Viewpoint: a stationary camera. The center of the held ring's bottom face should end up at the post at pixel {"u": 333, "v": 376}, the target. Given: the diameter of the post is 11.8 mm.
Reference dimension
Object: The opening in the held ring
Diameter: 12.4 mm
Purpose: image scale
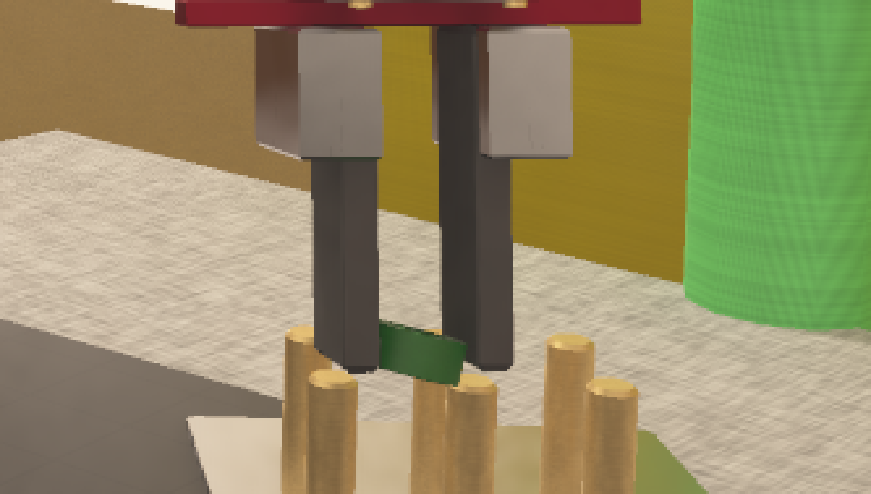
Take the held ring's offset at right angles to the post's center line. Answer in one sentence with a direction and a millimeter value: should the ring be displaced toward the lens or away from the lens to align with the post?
It should be displaced 27 mm away from the lens.
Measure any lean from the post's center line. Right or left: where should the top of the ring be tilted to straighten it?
left
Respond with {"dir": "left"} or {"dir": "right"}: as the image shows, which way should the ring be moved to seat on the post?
{"dir": "left"}
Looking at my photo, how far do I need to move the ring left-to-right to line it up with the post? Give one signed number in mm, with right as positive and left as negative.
-17 mm
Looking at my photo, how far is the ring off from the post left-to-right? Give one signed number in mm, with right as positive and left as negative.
+17 mm
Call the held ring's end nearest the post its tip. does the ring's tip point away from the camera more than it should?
no
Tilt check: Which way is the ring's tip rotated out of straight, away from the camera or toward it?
The tip is rotated 15° toward the camera.
